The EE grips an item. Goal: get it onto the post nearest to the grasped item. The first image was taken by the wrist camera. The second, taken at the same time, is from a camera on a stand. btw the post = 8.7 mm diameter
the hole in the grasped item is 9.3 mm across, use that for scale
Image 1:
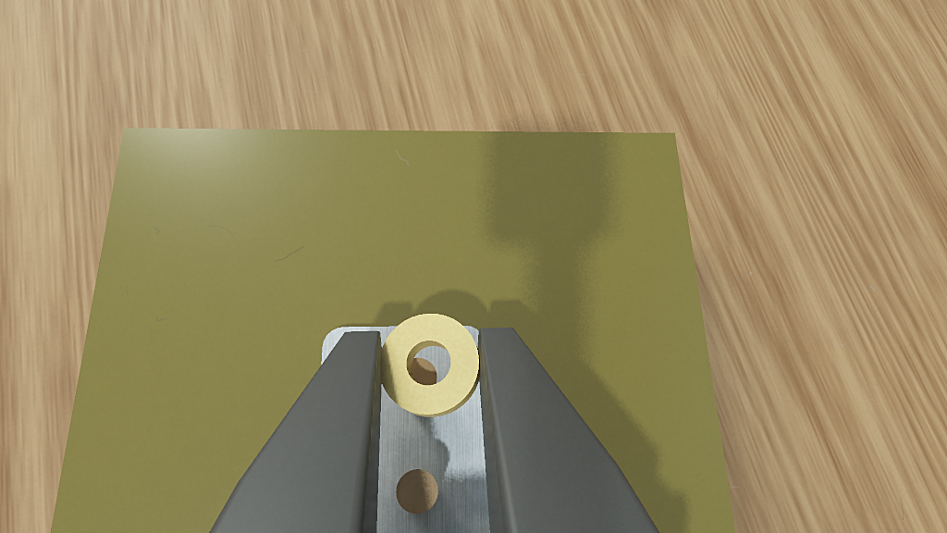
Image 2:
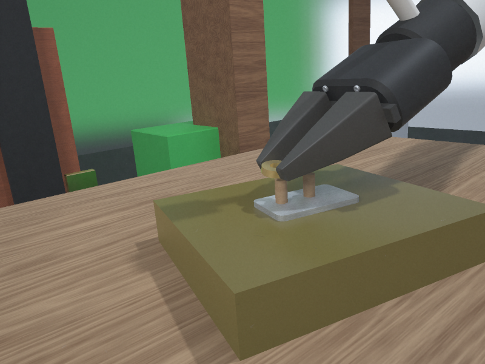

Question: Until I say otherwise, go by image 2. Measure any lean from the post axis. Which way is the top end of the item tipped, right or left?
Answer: It's tipped right.
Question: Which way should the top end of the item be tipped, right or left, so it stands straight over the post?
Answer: It should be tipped left.
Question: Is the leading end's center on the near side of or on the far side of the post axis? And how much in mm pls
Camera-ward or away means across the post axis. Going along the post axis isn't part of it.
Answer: Far side, 2.2 mm
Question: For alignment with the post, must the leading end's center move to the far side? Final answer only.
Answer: No
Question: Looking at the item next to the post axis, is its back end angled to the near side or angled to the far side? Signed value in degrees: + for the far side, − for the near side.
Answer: -8
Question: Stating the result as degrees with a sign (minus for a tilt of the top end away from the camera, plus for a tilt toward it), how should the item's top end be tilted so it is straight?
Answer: -8°
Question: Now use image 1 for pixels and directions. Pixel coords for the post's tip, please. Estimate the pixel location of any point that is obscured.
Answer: [417, 377]
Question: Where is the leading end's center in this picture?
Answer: [432, 367]
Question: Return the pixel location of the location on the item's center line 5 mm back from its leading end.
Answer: [428, 363]
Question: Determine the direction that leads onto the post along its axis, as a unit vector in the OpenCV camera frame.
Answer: [-0.06, 0.33, 0.94]
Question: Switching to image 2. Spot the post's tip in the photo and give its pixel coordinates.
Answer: [280, 179]
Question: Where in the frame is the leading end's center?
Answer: [276, 172]
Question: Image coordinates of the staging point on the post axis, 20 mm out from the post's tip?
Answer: [279, 151]
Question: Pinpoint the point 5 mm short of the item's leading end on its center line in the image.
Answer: [276, 166]
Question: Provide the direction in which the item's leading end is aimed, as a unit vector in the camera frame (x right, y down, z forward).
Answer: [0.00, 0.91, 0.41]
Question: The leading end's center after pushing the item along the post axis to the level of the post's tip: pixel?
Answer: [276, 178]
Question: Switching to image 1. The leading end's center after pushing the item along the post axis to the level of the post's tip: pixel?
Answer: [432, 370]
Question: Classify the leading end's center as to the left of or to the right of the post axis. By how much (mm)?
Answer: Right, 3.4 mm
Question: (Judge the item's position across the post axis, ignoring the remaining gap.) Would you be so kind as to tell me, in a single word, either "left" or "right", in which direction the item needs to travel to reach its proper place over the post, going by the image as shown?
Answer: left
